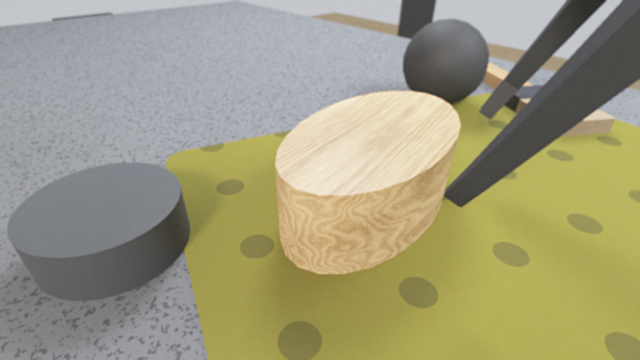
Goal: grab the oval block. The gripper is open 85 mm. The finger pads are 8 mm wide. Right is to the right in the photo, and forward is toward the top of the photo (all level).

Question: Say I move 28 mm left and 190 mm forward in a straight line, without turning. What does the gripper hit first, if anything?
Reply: The oval block
